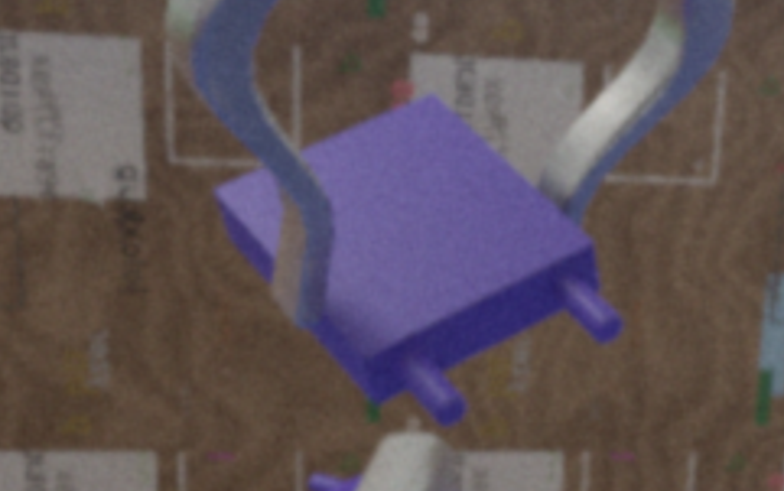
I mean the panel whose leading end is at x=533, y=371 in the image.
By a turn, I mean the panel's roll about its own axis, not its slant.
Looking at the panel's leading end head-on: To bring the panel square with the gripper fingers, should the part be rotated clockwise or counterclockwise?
Clockwise

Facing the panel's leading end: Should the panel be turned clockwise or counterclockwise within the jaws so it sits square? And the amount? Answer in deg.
22° clockwise
